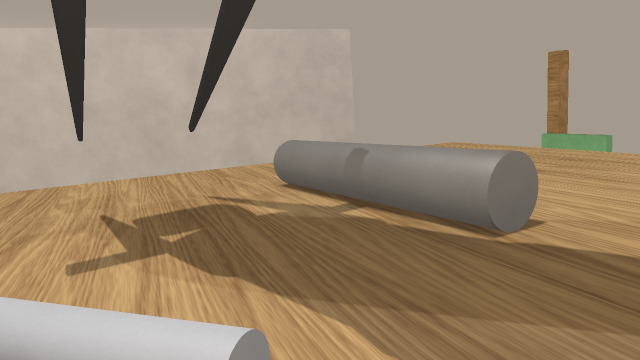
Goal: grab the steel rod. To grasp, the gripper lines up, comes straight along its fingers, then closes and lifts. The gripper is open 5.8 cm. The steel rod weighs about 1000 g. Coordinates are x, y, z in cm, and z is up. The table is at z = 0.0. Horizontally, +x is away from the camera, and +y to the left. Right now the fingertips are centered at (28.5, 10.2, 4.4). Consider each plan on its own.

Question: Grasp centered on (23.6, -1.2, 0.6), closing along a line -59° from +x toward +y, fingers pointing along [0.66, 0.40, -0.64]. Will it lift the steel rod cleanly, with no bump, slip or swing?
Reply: No

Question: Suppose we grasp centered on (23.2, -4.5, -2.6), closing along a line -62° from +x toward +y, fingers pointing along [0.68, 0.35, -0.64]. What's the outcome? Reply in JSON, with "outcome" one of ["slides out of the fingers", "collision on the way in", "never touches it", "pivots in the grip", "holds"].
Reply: {"outcome": "collision on the way in"}

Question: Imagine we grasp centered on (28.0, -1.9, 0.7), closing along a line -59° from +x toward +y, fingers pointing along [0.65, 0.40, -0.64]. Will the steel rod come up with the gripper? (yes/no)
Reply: yes
